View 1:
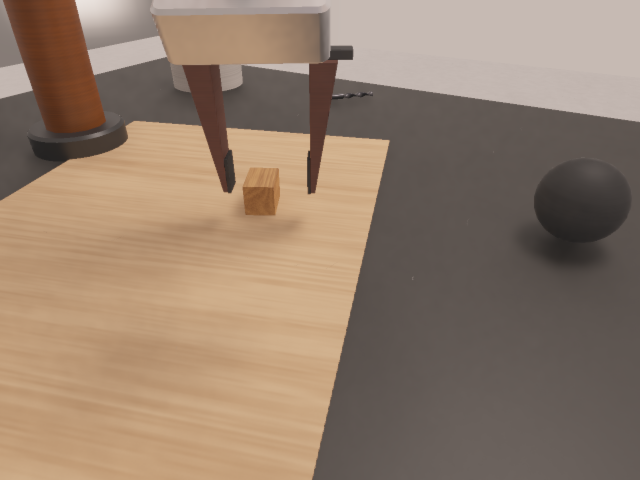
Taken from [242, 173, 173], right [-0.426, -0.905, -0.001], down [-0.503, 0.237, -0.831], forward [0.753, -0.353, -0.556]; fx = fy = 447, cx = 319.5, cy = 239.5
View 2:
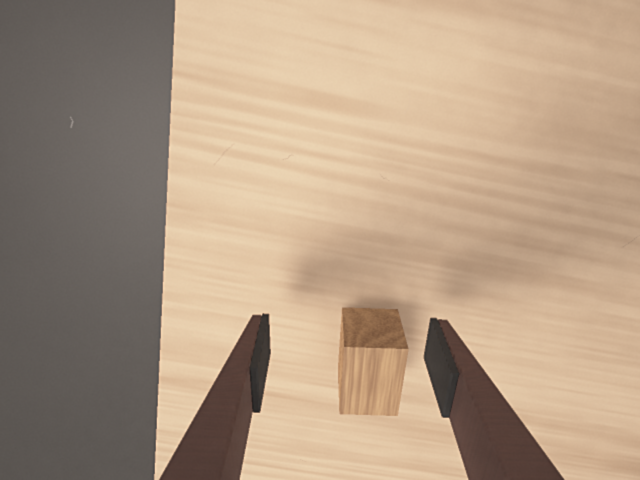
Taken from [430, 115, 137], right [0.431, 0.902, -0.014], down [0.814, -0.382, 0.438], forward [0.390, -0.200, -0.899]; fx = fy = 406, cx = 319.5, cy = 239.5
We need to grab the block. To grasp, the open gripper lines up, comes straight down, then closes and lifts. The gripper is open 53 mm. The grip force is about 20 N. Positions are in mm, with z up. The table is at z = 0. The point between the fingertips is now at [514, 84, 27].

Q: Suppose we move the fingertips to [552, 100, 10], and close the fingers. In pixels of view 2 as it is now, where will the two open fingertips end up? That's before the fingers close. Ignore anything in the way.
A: [353, 361] and [484, 364]

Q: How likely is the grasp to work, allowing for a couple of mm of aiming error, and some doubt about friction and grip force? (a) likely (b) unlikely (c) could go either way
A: b

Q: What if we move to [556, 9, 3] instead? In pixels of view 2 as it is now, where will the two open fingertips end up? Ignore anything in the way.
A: [178, 418] and [291, 421]
